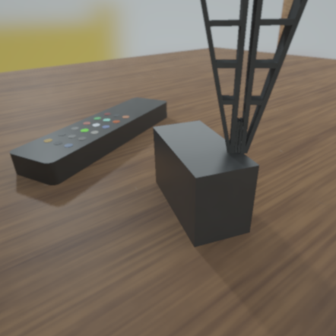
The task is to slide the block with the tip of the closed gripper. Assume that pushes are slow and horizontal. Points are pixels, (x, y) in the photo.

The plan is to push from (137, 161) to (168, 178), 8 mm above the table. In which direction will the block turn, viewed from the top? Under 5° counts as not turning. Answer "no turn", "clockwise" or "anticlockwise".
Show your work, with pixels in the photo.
In the photo, it goes mostly right.
The center of mass is at (197, 175). Projected to the push's height, it's at (196, 193).
The push's line passes through the center of mass.
Pushing right, through the center of mass, slides it with almost no turn.
Answer: no turn
